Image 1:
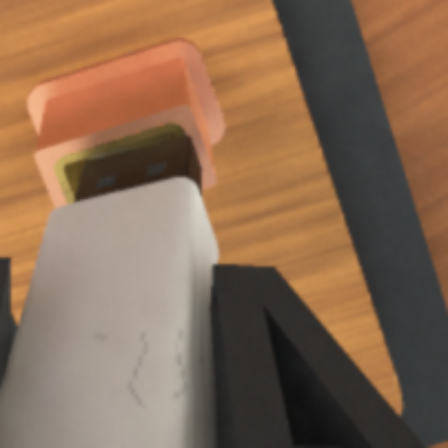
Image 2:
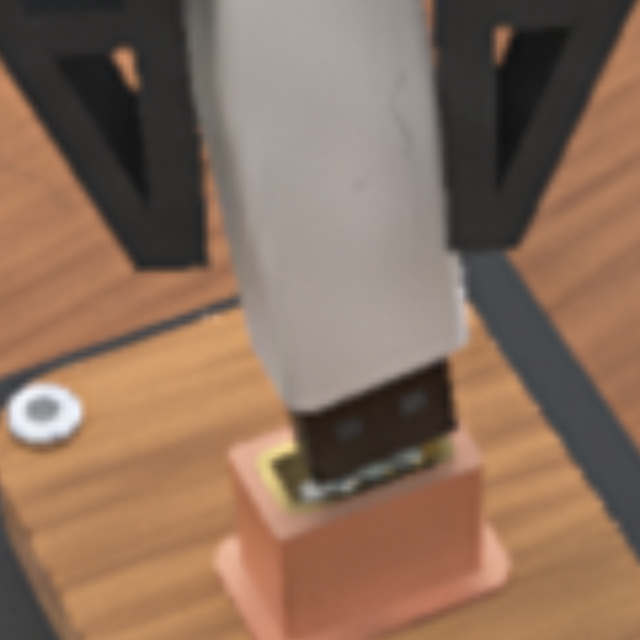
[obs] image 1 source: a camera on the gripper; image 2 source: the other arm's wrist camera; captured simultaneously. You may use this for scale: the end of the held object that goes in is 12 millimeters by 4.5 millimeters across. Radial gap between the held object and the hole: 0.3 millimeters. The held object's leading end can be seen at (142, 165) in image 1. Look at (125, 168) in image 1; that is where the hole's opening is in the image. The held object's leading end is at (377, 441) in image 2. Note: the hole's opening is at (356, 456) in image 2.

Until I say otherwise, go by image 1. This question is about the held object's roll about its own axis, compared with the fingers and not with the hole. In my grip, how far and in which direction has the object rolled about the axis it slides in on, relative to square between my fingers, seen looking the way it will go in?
20° counterclockwise
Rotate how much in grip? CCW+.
-20°
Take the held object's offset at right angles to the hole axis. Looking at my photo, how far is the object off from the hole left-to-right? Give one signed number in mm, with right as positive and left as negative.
+1.8 mm
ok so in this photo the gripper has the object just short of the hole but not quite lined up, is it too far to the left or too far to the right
too far to the right
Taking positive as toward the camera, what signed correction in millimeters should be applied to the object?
-0.7 mm
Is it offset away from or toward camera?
Toward
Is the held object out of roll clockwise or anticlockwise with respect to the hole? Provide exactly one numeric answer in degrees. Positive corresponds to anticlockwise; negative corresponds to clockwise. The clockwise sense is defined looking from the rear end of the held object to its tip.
-1
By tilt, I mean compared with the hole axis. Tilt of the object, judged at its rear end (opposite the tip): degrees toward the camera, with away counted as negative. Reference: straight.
-2°
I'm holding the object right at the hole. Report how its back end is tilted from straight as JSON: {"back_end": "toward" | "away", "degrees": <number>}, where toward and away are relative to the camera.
{"back_end": "away", "degrees": 2}
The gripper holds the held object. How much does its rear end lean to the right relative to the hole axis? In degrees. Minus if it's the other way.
-5
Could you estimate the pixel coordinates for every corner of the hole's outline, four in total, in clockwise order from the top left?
(61, 165), (174, 129), (190, 171), (78, 206)
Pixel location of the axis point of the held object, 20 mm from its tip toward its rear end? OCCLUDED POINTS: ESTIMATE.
(126, 282)
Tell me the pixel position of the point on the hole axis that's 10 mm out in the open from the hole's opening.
(125, 218)
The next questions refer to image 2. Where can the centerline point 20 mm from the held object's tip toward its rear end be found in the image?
(346, 269)
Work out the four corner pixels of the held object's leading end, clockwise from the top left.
(295, 450), (436, 392), (460, 432), (318, 492)
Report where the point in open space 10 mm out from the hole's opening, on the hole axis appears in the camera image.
(351, 369)
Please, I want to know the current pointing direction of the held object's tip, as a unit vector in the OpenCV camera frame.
[0.05, 0.55, 0.83]
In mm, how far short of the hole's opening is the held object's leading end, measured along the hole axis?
0.7 mm
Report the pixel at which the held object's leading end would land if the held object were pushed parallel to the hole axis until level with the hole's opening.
(378, 447)
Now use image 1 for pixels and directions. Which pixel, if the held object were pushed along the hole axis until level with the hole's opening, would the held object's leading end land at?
(142, 162)
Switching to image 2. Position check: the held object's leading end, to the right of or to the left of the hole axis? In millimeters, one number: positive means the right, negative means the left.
+1.7
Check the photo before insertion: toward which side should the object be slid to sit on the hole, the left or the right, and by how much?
The left, 1.7 mm
